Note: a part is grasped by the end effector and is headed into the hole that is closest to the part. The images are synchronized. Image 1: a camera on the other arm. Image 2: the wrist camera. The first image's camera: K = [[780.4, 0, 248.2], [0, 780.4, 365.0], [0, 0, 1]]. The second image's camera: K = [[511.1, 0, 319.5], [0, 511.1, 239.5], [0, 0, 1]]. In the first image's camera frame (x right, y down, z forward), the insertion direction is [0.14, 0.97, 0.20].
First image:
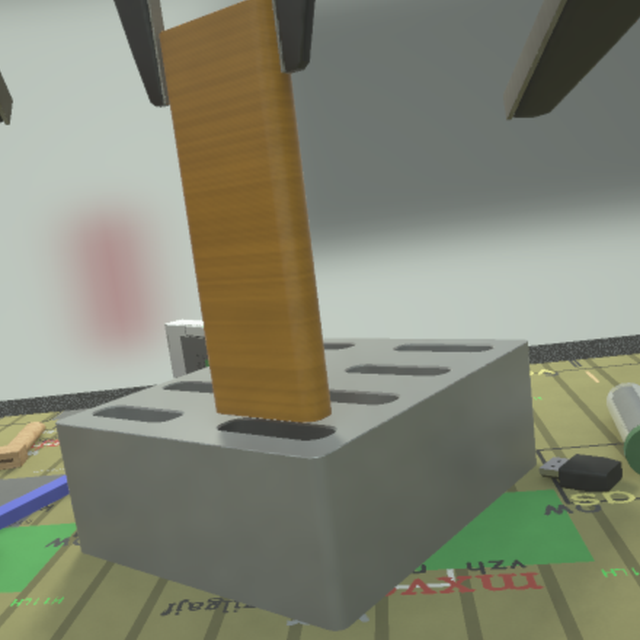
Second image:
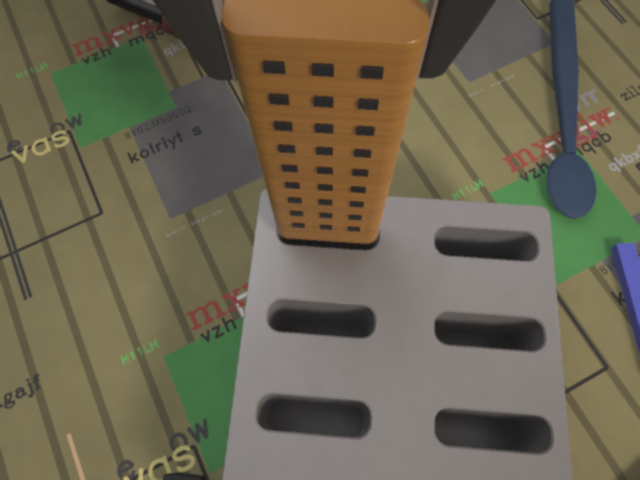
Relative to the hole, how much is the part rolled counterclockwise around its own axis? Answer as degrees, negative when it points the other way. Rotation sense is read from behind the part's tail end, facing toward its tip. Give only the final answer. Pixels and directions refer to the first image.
0
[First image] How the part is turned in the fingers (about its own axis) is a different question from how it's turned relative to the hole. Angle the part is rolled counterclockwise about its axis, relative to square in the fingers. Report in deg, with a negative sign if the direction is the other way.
-5
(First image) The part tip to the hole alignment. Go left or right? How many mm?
0 mm
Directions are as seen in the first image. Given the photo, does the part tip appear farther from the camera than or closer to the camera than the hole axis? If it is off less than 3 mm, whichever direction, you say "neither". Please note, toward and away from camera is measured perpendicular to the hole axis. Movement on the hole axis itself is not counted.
neither
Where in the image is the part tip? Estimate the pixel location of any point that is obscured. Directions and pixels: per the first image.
(271, 412)
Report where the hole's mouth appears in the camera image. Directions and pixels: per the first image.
(274, 428)
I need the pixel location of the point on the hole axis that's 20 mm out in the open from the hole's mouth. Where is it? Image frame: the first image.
(265, 369)
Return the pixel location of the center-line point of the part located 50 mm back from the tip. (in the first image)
(251, 261)
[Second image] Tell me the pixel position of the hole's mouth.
(327, 232)
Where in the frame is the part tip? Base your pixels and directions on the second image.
(327, 227)
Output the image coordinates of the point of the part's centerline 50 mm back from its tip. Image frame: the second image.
(326, 173)
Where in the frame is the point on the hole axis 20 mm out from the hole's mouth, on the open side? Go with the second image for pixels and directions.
(327, 214)
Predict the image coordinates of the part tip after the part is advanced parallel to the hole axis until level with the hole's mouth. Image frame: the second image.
(327, 231)
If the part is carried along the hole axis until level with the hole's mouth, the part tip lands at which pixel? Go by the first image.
(273, 428)
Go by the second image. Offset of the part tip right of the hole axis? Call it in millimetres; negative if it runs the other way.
0
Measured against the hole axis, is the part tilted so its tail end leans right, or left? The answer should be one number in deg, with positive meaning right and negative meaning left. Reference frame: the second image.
0
